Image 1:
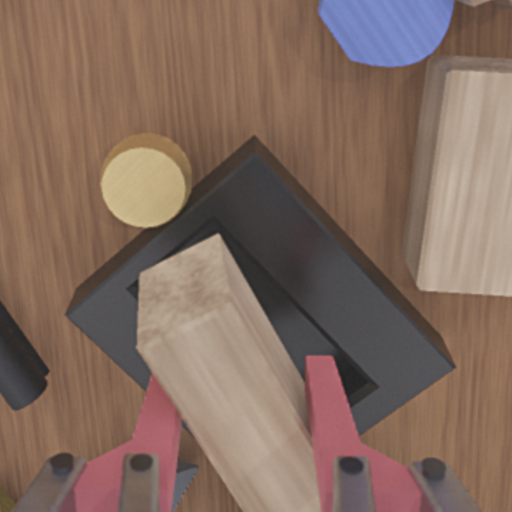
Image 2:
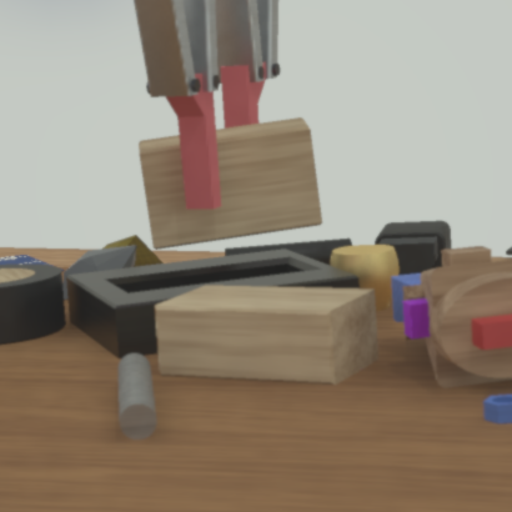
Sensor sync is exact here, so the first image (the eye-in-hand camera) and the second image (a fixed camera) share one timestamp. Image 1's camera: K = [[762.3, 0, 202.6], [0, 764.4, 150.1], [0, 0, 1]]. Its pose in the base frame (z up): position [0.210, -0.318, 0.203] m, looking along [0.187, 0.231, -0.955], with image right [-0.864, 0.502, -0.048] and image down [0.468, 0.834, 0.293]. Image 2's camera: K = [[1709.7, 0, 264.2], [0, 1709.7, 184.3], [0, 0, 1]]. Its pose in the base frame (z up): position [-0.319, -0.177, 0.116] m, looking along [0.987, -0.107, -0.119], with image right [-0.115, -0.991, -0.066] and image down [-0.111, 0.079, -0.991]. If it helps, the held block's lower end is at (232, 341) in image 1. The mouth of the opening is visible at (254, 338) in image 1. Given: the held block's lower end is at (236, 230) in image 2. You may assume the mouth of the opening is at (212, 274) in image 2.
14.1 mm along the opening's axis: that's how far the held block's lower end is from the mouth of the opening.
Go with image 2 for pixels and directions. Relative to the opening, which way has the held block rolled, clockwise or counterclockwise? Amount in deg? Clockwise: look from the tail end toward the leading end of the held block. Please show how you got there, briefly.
Across its leading end, its midline runs from (155, 242) to (316, 219)
Matched to the opening, that would run from (159, 247) to (311, 215)
So it's rolled about 15° clockwise
Final answer: Clockwise, 15 deg
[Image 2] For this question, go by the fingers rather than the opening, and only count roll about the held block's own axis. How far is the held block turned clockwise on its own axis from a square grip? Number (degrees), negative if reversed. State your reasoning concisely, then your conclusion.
Across its leading end, its midline runs from (155, 242) to (316, 219)
Square in the fingers, that would run from (163, 233) to (312, 228)
So it's rolled about 26° counterclockwise
Final answer: -26
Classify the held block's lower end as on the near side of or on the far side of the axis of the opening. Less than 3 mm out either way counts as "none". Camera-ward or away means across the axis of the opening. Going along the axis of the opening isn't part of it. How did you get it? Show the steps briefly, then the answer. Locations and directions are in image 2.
Image 2: leading end at (236, 230), opening at (212, 274)
Image 1: leading end at (232, 341), opening at (254, 338)
Let g be the gap along the axis, d the offset away from image 2's camera, and s the offset to the right in image 2
s ≈ 9.2 mm
In image 2 it looks 14.3 mm out along the axis: 0.99 g + 0.17 d = 14.3
In image 1 it looks -5.5 mm across the axis (right is positive): -0.92 d - 0.39 s = -5.5
Solving: g = 14.1 mm, d = 2.1 mm
Final answer: none
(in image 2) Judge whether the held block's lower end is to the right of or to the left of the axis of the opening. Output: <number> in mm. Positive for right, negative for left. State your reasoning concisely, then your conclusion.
Leading end at (236, 230), opening at (212, 274)
Gap along the axis ≈ 14.1 mm
Pushed straight in, it lands at (239, 271)
Its miss has a component of 26.8 px right
Scale that way ≈ 2.9 px/mm
Offset = 26.8 / 2.9 = 9.2 mm
Final answer: 9.2
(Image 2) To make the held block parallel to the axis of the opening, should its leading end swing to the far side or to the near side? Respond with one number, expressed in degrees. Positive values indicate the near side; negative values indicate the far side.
5
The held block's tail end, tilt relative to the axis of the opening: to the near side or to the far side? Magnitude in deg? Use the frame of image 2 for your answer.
Near side, 5 deg
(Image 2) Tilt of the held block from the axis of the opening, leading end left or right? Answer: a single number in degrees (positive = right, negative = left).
4
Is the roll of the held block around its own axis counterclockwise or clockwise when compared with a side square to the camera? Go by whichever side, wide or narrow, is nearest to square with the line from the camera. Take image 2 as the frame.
Counterclockwise
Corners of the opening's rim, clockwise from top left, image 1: (135, 289), (212, 225), (369, 386), (292, 442)
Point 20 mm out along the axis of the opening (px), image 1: (255, 381)
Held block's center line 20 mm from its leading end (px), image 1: (241, 389)
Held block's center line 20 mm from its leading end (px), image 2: (228, 174)
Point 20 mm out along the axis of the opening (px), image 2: (208, 216)
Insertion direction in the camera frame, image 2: [0.07, 0.99, 0.12]
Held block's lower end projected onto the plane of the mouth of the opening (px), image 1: (233, 314)
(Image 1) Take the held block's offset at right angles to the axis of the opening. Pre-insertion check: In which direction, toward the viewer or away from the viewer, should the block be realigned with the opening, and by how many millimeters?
Away from the viewer, 7.6 mm
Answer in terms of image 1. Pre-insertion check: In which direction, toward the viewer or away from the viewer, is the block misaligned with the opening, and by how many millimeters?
Toward the viewer, 7.6 mm
